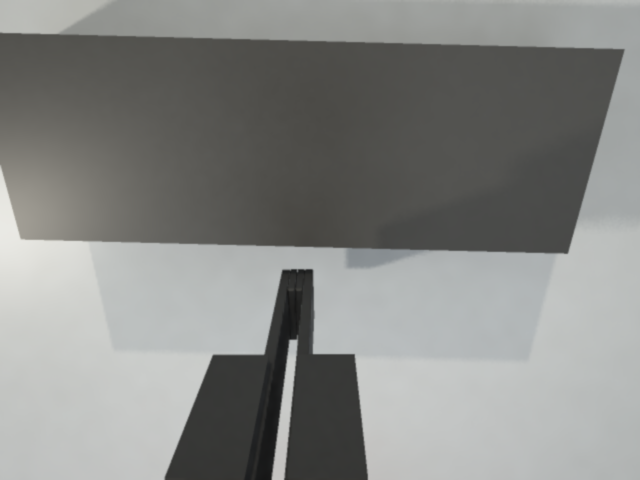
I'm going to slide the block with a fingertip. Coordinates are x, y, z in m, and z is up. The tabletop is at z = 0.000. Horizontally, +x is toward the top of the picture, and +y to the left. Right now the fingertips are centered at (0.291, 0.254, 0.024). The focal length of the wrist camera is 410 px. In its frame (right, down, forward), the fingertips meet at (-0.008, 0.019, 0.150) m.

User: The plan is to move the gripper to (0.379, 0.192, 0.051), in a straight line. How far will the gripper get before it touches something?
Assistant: About 0.016 m

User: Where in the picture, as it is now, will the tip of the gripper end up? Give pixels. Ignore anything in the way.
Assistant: (560, 11)

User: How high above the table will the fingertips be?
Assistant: 0.051 m
